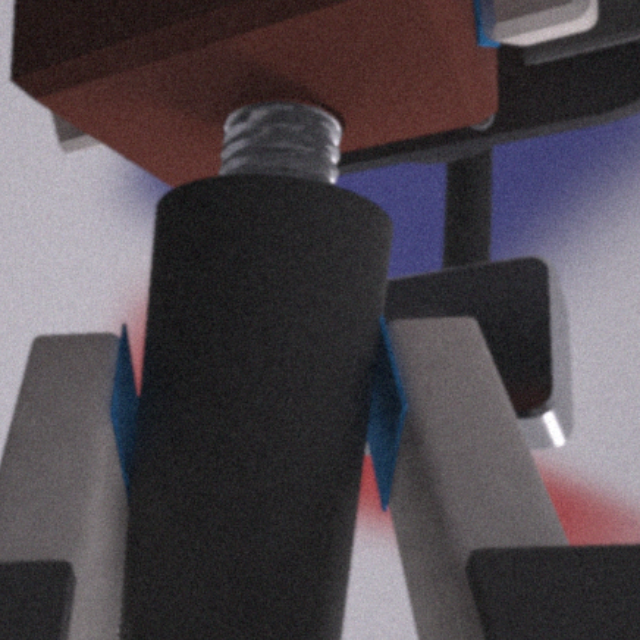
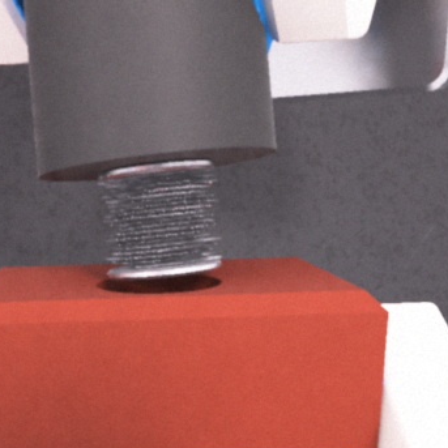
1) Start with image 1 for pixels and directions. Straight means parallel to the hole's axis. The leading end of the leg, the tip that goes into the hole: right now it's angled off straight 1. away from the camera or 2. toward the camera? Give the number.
1
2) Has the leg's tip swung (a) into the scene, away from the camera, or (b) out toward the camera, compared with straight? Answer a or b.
a
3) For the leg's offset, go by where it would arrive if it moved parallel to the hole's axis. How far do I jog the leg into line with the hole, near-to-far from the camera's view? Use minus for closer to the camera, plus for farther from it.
+3 mm
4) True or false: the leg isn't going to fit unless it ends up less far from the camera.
False
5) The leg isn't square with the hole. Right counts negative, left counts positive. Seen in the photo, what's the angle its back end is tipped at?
5°
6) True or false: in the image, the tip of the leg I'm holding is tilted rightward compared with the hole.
True
